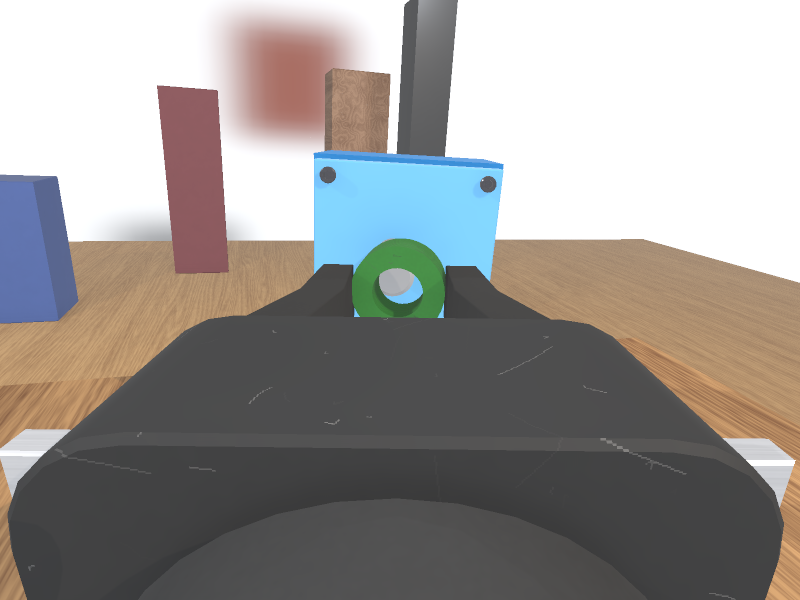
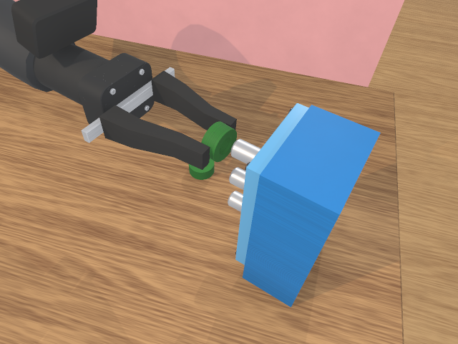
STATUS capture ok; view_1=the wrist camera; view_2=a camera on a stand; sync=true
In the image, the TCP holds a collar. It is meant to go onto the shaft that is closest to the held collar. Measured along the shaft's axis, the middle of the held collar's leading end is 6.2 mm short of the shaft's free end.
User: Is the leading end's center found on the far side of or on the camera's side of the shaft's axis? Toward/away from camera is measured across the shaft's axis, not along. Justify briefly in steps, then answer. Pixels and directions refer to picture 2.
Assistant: Picture 2: leading end at [225, 146], shaft at [234, 147]
Picture 1: leading end at [402, 281], shaft at [392, 276]
Let g be the gap along the axis, d the offset away from picture 2's camera, and s the offset downward in picture 2
s ≈ 2.4 mm
In picture 2 it looks 6.7 mm out along the axis: 0.95 g - 0.32 d = 6.7
In picture 1 it looks 1.3 mm out along the axis: 0.28 g + 0.75 d + 0.6 s = 1.3
Solving: g = 6.2 mm, d = -2.5 mm
So: camera's side

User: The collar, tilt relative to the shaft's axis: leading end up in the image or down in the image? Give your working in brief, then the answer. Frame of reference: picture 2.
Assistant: Leading end at [225, 146]
10 mm back along its center line: [215, 139]
If it were straight, that would be at [214, 140]
The difference has a component of 1.2 px up in the image
At about 1.29 px/mm, that's 1.2 / 1.29 = 0.9 mm
Its tail end leans asin(0.9 / 10) = 5° that way, so its leading end points down in the image
So: down

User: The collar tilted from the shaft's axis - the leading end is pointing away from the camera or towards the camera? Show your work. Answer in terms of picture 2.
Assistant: Leading end at [225, 146]
10 mm back along its center line: [215, 139]
If it were straight, that would be at [214, 140]
The difference has a component of 0.4 px away from the camera
At about 0.49 px/mm, that's 0.4 / 0.49 = 0.8 mm
Its tail end leans asin(0.8 / 10) = 5° that way, so its leading end points towards the camera
So: towards
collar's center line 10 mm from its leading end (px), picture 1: [398, 290]
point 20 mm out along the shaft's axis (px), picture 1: [391, 294]
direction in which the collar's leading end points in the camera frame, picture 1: [0.12, -0.31, 0.94]
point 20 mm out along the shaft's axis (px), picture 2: [213, 136]
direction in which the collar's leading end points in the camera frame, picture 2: [0.78, 0.51, -0.37]
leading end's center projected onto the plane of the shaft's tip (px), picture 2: [232, 149]
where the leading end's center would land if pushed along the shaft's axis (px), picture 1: [402, 276]
